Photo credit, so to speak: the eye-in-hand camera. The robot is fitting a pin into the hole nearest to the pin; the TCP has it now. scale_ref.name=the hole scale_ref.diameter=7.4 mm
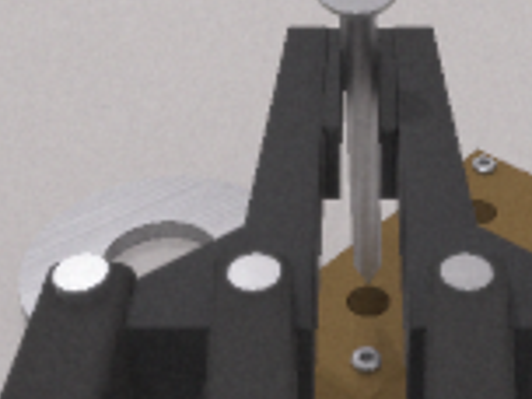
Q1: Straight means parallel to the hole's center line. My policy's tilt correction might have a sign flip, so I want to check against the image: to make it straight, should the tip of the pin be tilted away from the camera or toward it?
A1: The tip should be tilted toward the camera.

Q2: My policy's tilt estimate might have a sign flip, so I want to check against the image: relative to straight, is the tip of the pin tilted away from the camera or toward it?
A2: The tip is tilted away from the camera.

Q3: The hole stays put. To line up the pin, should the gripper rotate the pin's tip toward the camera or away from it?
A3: Rotate the tip 20° toward the camera.

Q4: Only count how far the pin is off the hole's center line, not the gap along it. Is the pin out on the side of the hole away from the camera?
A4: No

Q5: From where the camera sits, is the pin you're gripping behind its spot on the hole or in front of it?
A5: In front

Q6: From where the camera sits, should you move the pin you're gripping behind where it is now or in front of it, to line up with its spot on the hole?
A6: Behind
